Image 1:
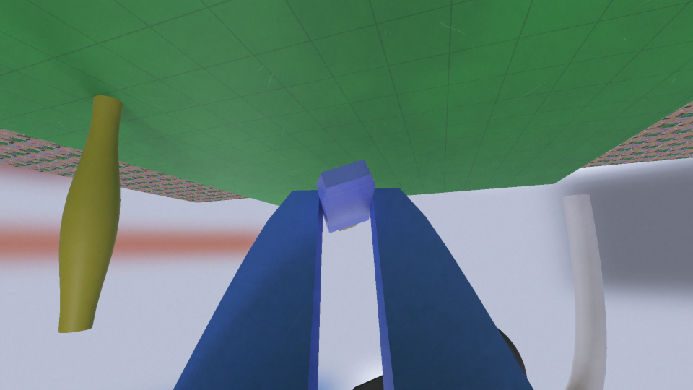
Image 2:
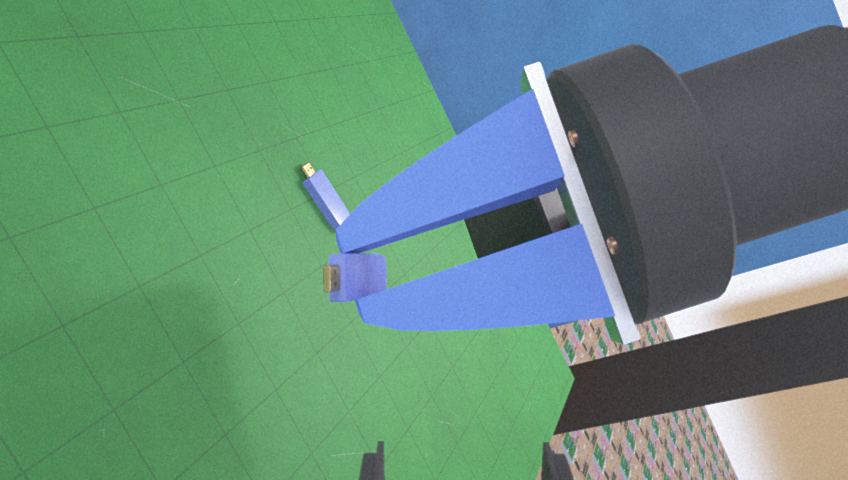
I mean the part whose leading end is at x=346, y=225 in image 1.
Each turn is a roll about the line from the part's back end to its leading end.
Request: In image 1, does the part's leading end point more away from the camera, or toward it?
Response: Away
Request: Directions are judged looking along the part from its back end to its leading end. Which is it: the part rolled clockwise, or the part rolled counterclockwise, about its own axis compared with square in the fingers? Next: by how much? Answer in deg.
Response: Counterclockwise, 17.8°
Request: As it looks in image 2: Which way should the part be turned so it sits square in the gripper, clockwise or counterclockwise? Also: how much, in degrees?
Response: Counterclockwise, 17.8°
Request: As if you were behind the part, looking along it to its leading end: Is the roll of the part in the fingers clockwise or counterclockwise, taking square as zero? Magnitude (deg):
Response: Counterclockwise, 17.8°
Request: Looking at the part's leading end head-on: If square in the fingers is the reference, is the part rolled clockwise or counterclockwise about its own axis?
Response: Clockwise
